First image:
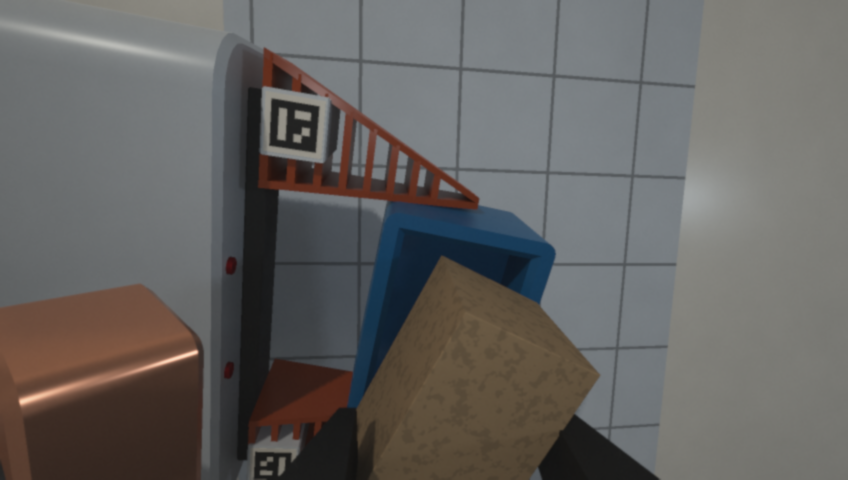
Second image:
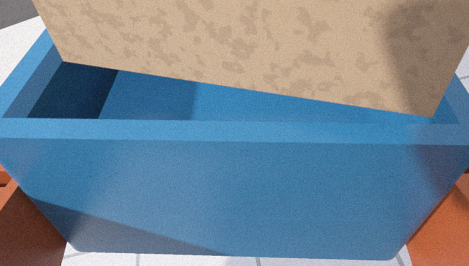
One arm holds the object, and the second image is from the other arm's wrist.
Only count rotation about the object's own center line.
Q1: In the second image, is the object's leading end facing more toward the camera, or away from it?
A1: away
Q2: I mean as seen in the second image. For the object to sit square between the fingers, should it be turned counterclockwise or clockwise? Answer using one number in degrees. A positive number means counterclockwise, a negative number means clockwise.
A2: +26.5
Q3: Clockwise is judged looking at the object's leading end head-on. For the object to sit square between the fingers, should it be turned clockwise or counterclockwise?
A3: clockwise
